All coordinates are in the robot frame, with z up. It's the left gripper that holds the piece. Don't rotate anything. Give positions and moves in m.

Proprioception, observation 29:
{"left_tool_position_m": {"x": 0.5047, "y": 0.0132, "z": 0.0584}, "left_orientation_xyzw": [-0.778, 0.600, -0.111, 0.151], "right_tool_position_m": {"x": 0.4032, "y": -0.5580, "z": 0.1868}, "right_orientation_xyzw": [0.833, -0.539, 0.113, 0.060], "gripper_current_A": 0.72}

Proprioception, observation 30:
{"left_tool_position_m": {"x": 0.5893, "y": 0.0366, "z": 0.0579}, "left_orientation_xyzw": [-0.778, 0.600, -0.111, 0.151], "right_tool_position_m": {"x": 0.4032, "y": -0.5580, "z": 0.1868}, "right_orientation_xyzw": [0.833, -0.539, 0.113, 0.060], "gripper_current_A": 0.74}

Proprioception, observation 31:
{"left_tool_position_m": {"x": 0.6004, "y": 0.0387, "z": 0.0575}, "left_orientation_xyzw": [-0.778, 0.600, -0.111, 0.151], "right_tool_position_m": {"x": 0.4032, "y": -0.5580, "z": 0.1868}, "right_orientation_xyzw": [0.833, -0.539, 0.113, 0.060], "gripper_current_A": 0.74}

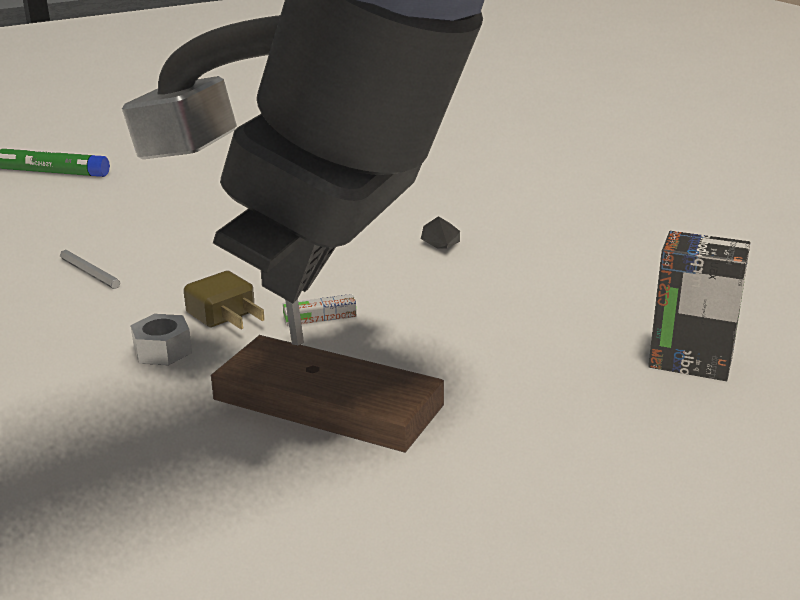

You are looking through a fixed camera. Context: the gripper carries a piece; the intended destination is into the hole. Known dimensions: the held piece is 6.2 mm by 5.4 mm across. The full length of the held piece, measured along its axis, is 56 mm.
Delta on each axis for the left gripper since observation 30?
{"x": 0.0111, "y": 0.0021, "z": -0.0004}
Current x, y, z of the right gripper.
{"x": 0.4032, "y": -0.5580, "z": 0.1868}
